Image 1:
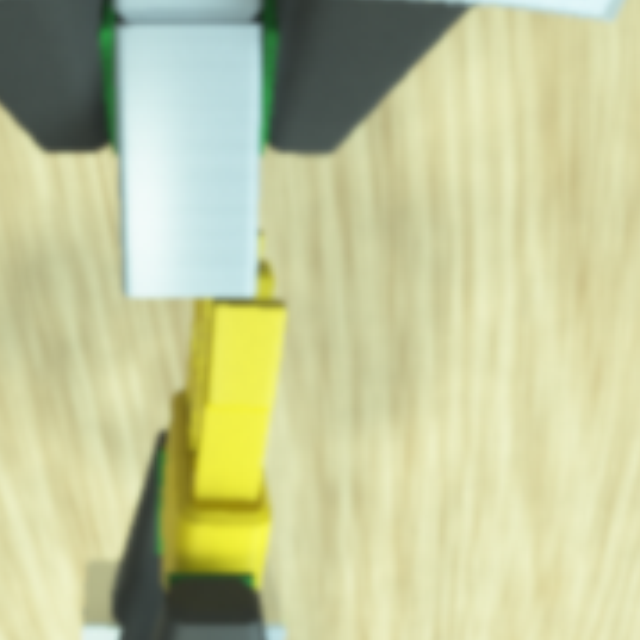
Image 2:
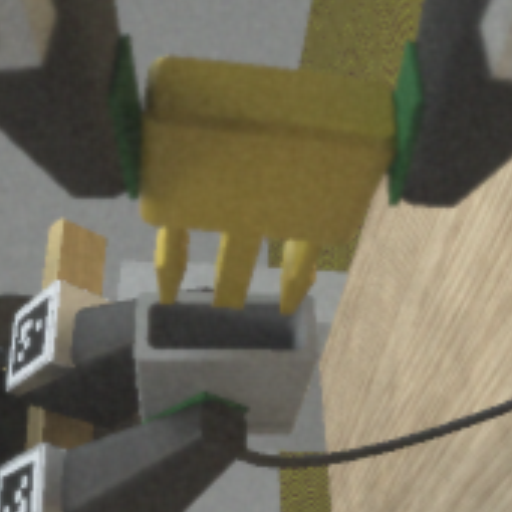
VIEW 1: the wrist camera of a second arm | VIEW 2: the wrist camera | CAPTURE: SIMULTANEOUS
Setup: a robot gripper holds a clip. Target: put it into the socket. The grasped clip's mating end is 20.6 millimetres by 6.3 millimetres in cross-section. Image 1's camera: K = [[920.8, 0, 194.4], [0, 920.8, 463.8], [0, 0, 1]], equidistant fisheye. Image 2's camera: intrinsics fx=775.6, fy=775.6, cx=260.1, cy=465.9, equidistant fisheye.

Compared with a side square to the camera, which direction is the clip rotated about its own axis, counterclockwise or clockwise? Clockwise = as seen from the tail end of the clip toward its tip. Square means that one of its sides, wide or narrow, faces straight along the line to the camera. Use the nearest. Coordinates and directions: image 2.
counterclockwise

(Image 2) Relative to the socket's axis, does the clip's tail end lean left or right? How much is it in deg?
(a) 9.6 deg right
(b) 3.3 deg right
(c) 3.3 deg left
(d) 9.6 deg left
b

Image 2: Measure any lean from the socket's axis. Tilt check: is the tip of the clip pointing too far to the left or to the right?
left

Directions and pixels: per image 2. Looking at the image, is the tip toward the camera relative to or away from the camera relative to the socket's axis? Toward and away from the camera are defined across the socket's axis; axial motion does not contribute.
away

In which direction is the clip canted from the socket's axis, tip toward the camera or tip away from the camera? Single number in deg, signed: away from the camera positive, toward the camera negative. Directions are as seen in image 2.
4.6

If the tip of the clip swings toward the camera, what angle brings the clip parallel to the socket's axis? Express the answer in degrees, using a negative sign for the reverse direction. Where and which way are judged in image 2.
4.6

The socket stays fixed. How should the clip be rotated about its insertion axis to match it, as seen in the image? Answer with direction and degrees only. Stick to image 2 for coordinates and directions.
counterclockwise 3.2 degrees

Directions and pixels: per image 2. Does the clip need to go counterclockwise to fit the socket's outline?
Yes
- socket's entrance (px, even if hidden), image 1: (189, 244)
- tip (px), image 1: (240, 263)
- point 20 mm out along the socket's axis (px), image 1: (190, 429)
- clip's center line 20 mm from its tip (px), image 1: (219, 439)
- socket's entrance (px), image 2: (226, 325)
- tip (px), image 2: (228, 289)
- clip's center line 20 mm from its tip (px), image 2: (247, 209)
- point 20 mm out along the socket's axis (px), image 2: (236, 239)
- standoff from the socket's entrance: 2 mm
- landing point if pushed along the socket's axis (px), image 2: (227, 296)
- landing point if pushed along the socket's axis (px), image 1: (240, 243)
